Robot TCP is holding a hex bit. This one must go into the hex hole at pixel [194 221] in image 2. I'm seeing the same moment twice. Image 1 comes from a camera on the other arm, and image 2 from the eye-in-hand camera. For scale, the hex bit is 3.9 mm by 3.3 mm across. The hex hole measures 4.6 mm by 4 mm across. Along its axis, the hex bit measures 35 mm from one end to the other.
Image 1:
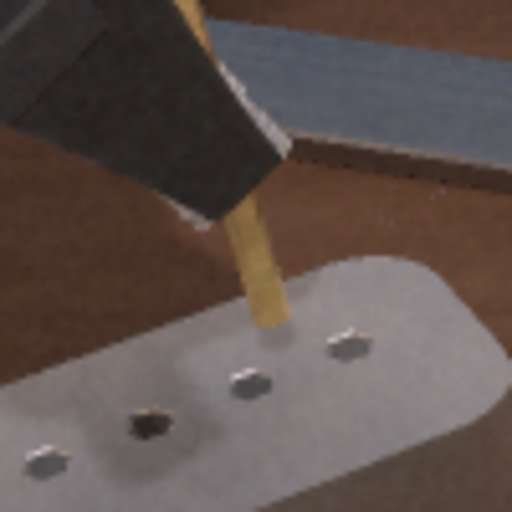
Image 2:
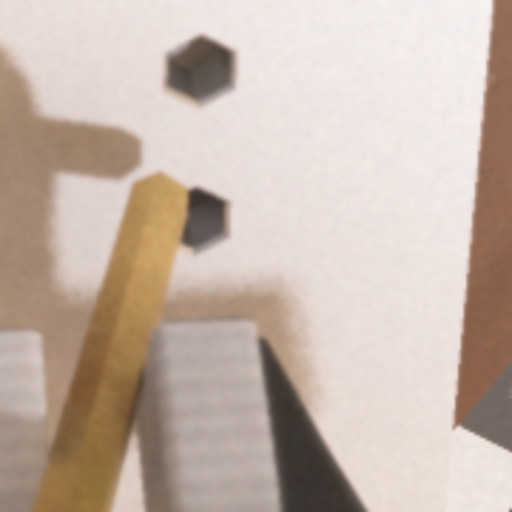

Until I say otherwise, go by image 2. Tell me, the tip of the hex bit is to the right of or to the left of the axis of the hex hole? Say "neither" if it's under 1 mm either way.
left
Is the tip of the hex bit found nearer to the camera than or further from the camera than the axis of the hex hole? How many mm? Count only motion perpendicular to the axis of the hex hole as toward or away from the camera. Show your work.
Image 2: tip at (160, 196), hex hole at (194, 221)
Image 1: tip at (273, 321), hex hole at (250, 384)
Let g be the gap along the axis, d the offset away from image 2's camera, and s the offset to the right in image 2
s ≈ -1.7 mm
In image 2 it looks -2.0 mm out along the axis: 0.55 g + 0.83 d + 0.01 s = -2.0
In image 1 it looks 5.6 mm out along the axis: 0.8 g - 0.29 d - 0.52 s = 5.6
Solving: g = 4.1 mm, d = -5.1 mm
Final answer: 5.1 mm nearer
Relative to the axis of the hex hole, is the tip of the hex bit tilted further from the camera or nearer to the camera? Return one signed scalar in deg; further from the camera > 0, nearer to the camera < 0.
4
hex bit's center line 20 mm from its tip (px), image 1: (218, 133)
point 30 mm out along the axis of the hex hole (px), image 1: (192, 128)
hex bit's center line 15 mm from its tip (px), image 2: (120, 339)
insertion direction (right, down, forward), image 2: [-0.10, -0.37, 0.92]
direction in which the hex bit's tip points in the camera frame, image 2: [0.18, -0.36, 0.92]
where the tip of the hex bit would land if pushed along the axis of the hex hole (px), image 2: (151, 161)
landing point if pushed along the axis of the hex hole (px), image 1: (280, 353)
